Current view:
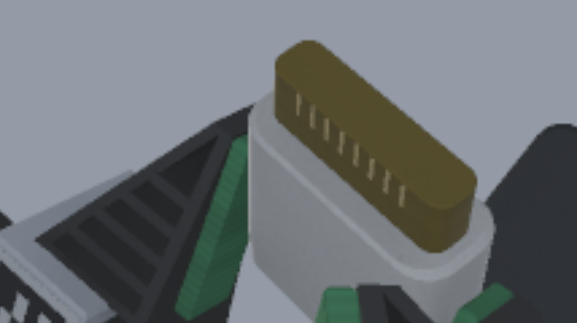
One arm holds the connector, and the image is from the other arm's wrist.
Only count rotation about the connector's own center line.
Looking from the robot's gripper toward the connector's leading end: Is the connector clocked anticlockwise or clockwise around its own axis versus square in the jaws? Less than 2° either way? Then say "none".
anticlockwise

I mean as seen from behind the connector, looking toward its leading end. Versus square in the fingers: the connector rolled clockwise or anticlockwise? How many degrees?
anticlockwise, 6°

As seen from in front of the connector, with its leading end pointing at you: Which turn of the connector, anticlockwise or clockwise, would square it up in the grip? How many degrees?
anticlockwise, 6°

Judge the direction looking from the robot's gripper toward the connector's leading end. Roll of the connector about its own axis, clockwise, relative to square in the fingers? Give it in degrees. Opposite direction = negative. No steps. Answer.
-6
